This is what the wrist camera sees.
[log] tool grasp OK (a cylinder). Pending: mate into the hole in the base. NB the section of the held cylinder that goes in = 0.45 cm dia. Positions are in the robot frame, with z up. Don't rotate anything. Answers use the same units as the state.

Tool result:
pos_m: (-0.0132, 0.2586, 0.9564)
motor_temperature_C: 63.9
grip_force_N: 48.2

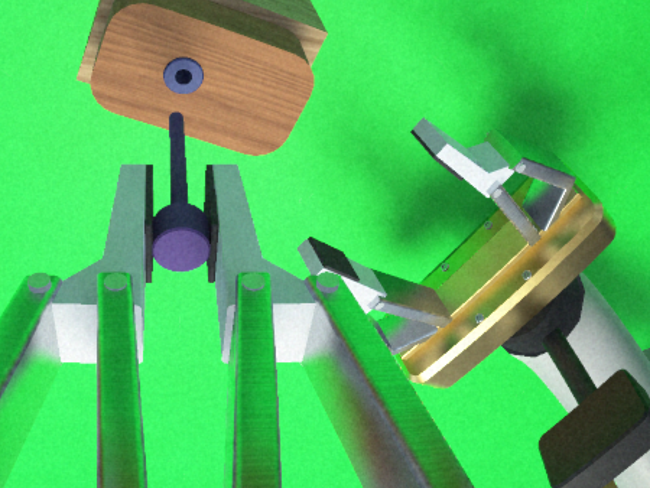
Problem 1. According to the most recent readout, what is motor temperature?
63.9 C
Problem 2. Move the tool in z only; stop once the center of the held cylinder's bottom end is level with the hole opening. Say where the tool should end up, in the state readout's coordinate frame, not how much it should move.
(-0.0132, 0.2586, 0.9410)
